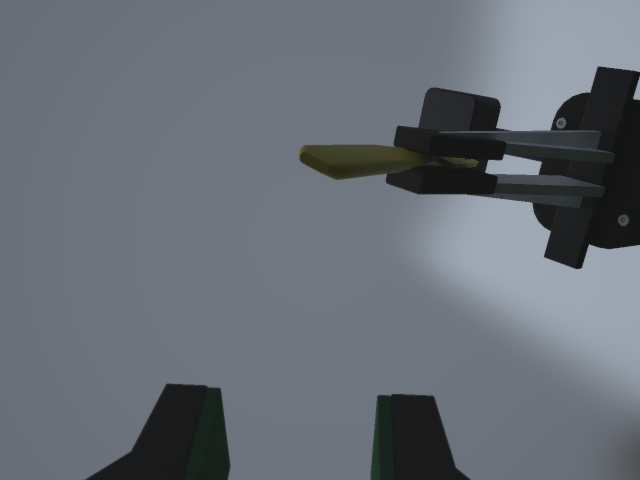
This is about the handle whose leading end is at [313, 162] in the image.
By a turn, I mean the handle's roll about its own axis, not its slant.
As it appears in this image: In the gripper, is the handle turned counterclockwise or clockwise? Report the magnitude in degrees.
13 deg clockwise
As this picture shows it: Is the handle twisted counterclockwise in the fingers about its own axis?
no
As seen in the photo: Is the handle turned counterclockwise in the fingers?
no
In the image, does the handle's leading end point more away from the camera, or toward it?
toward
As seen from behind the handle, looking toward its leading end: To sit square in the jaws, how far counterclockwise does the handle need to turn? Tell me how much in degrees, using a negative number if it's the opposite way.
-13
